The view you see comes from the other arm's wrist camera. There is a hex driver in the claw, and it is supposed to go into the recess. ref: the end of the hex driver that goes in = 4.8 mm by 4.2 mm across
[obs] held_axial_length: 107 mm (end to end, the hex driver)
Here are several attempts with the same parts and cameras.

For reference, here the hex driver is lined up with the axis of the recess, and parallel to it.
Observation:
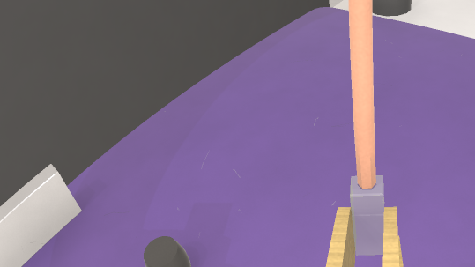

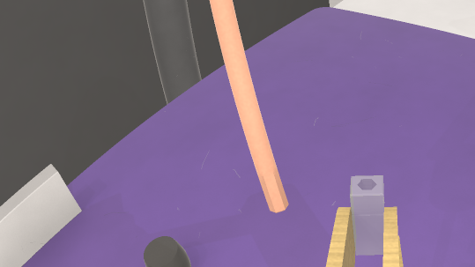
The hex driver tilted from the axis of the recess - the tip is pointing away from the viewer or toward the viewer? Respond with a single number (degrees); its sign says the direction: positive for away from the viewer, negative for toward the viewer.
-15.9
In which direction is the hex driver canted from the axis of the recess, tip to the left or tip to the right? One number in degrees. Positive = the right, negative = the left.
+7.5
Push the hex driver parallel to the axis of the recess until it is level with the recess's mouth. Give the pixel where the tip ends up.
x=281, y=215

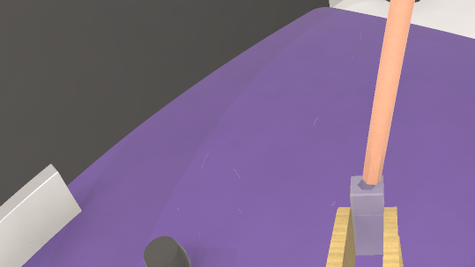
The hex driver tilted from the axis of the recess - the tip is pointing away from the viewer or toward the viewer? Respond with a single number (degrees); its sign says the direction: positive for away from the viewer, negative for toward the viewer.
+2.2
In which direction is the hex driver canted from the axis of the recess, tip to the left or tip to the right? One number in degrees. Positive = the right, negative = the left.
-8.7
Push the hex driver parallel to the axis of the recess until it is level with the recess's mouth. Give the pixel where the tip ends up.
x=371, y=184

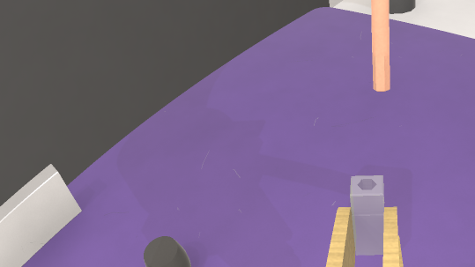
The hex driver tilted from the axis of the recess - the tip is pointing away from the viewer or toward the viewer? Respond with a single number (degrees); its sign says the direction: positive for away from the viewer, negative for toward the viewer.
-13.0
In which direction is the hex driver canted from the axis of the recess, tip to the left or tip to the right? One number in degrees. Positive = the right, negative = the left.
+0.5
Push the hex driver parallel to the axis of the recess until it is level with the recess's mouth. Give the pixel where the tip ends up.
x=382, y=134

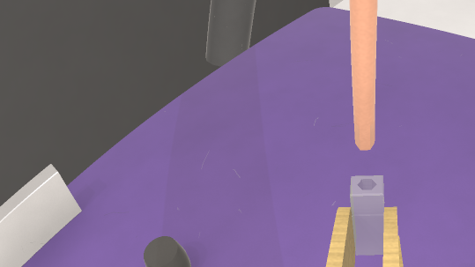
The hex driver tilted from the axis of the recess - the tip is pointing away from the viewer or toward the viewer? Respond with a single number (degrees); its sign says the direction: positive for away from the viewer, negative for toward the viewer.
+20.7
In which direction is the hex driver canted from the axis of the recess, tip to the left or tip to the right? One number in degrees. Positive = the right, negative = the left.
-0.7
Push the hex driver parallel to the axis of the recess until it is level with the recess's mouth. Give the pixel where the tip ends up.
x=366, y=179

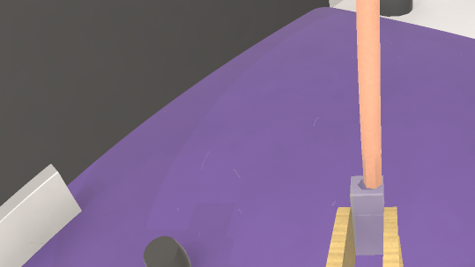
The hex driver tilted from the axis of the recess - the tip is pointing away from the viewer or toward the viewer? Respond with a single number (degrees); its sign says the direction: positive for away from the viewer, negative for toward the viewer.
+0.3
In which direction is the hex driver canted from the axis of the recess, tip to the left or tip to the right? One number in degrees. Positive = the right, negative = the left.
0.0
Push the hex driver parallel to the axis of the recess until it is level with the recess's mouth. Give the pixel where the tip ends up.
x=372, y=184

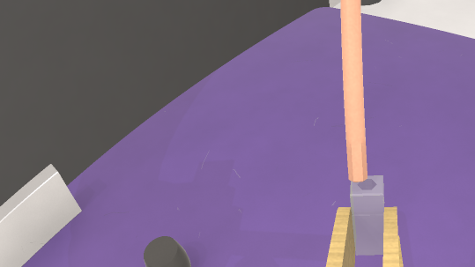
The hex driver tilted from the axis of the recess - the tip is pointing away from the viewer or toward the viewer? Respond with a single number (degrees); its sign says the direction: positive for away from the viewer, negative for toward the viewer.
-21.4
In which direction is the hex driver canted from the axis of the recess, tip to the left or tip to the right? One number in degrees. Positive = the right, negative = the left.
0.0
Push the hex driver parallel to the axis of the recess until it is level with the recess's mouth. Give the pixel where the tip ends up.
x=358, y=187

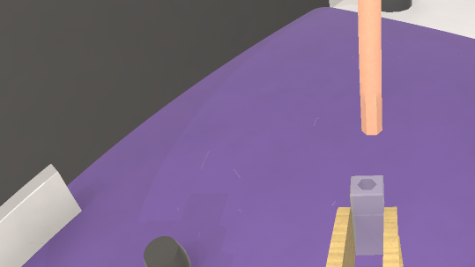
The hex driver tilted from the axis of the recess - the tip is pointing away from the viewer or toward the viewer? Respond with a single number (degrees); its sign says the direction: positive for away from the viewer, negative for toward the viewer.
-5.0
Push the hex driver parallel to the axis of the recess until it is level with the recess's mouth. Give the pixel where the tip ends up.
x=374, y=187
